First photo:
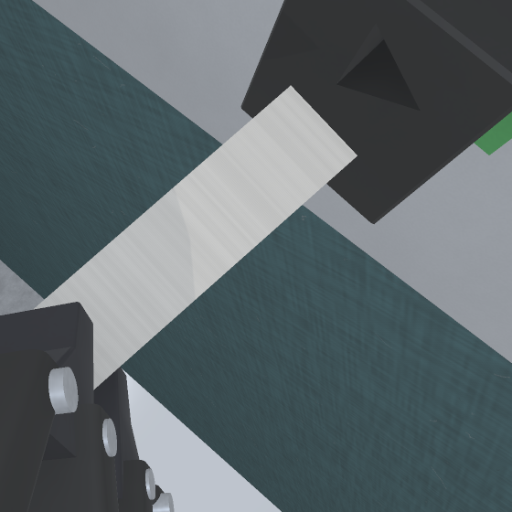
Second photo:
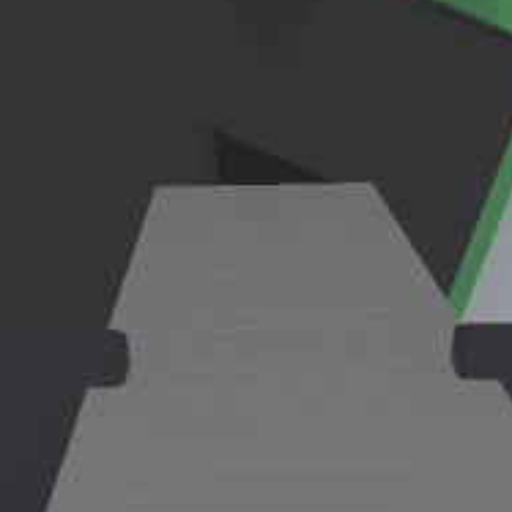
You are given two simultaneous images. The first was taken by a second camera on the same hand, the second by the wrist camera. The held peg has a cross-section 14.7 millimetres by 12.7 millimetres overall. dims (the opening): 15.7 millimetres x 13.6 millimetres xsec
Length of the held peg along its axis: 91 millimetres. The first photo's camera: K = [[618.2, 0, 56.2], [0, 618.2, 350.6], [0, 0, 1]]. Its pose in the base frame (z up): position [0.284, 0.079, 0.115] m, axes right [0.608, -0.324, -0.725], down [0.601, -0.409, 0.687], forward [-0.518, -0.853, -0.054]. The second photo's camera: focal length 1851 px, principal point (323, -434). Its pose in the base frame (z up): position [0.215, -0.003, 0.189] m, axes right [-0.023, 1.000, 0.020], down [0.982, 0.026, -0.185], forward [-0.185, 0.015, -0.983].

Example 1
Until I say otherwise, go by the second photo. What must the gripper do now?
Turn the held peg 24° clockwise, as seen from its back end. Then push it straight in.
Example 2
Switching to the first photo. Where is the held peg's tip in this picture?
(312, 132)
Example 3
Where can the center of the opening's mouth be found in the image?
(376, 74)
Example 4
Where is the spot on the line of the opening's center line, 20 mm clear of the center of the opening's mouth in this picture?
(287, 158)
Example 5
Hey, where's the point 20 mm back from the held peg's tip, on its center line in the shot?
(219, 214)
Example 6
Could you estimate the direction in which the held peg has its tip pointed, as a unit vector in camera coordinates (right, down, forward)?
[0.75, -0.66, 0.06]
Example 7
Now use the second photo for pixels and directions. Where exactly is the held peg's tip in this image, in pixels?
(264, 250)
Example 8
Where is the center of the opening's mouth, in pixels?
(265, 219)
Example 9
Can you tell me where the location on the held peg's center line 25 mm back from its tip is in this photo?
(272, 319)
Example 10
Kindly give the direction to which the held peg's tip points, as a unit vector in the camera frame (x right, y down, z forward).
[-0.05, 0.21, 0.98]
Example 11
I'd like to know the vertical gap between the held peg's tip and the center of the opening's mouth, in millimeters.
14
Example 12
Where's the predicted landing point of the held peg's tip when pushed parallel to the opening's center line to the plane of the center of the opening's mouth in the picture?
(266, 216)
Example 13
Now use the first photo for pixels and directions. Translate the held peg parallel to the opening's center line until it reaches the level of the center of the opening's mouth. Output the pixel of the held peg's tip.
(374, 73)
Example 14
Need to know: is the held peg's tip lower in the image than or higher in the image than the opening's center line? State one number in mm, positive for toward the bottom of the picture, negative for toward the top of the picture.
0
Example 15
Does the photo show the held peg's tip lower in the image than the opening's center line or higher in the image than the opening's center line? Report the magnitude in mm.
0 mm
